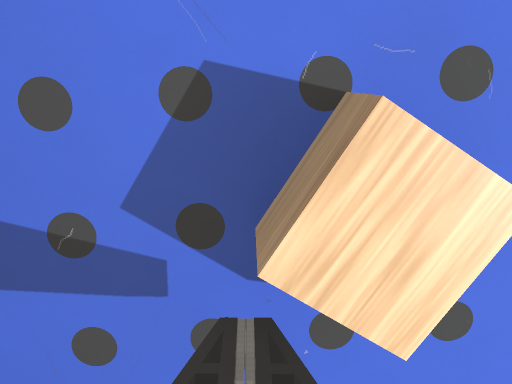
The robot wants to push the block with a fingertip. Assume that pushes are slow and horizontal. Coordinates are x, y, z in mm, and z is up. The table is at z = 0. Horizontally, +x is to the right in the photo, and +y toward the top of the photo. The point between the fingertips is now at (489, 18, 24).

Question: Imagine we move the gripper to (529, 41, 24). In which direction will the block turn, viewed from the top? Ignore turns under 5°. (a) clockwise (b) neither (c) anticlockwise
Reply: c

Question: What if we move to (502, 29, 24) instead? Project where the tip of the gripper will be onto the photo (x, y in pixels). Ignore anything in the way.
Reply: (301, 297)

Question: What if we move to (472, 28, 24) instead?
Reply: (177, 302)
